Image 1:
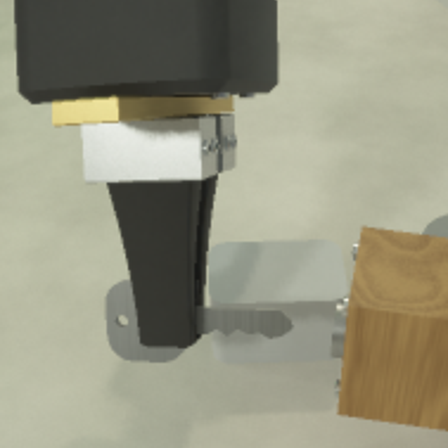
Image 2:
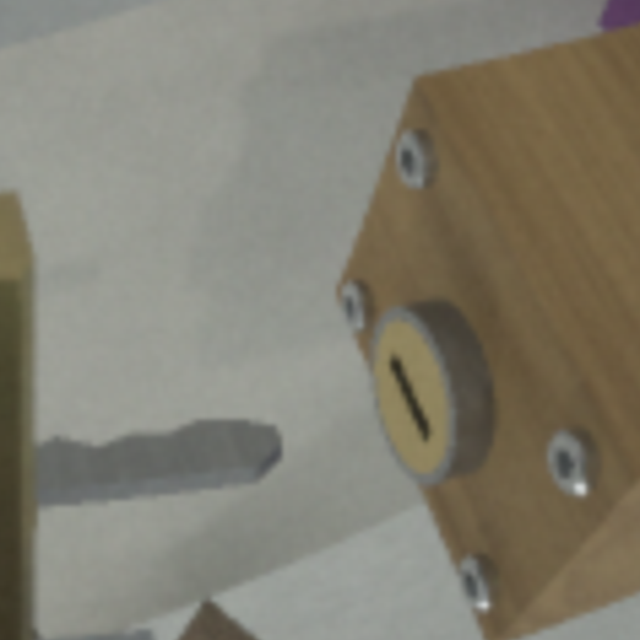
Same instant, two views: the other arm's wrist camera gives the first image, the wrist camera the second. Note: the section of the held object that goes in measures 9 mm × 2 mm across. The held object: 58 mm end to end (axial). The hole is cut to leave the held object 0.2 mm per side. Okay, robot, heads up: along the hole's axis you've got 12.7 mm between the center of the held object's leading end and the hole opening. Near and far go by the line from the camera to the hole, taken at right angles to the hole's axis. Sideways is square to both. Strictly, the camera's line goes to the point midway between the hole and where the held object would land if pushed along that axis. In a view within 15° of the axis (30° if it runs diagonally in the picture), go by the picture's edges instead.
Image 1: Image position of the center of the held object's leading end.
(291, 324)

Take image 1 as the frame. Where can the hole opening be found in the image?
(335, 327)

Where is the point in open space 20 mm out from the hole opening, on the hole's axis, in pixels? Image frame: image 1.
(268, 318)

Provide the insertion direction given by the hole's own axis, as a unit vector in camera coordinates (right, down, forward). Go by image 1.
[0.98, 0.14, -0.15]

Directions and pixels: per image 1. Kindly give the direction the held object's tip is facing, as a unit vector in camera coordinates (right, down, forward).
[0.98, 0.04, -0.21]

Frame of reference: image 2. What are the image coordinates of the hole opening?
(410, 397)

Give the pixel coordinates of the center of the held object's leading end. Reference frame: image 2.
(278, 442)

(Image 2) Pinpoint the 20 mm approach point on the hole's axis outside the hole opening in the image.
(202, 447)

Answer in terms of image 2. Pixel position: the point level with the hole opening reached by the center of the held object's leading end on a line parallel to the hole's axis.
(407, 409)

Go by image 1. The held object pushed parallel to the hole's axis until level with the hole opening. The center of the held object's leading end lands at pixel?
(334, 330)

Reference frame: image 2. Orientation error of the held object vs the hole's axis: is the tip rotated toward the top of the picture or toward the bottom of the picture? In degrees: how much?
5 degrees down

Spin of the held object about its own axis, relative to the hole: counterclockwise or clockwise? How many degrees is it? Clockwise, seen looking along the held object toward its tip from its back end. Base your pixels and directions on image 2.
28 degrees counterclockwise

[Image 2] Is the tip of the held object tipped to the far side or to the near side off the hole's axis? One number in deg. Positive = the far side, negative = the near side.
-4

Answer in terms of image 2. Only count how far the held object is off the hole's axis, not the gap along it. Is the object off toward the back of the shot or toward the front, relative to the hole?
Toward the back

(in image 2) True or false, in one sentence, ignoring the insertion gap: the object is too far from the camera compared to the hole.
True, it is too far from the camera.

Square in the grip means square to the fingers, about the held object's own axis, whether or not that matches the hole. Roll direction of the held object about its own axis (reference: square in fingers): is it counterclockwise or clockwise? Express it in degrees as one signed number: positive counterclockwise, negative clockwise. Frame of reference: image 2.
0

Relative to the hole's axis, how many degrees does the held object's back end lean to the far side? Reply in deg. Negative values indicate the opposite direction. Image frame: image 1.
3

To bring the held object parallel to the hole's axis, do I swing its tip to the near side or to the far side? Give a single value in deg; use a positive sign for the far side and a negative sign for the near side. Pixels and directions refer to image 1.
3
